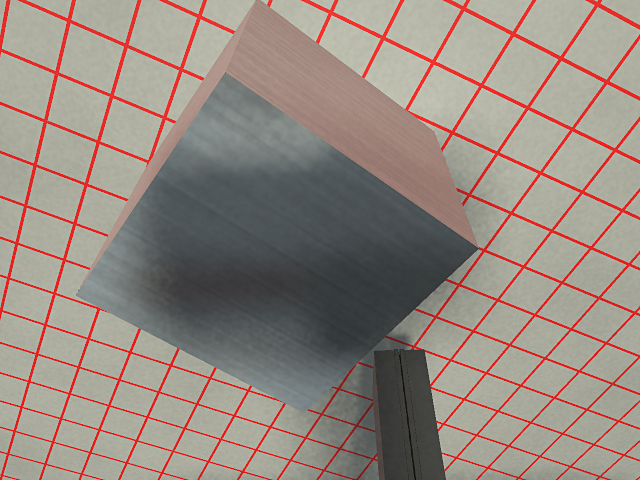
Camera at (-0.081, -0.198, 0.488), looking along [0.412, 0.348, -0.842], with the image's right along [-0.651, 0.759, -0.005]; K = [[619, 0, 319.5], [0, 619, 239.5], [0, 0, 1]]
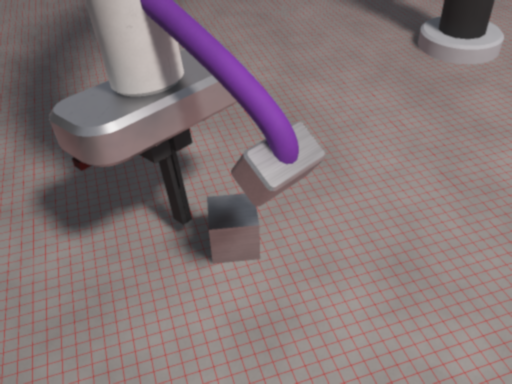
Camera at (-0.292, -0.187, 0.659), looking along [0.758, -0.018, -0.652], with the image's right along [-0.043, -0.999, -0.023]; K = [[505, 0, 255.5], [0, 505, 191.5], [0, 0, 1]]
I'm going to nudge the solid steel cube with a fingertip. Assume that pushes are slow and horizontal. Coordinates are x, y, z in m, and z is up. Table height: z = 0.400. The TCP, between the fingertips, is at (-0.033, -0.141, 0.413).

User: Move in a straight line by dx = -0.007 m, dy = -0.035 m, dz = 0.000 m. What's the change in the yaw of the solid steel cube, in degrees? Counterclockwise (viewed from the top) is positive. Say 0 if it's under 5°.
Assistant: -30
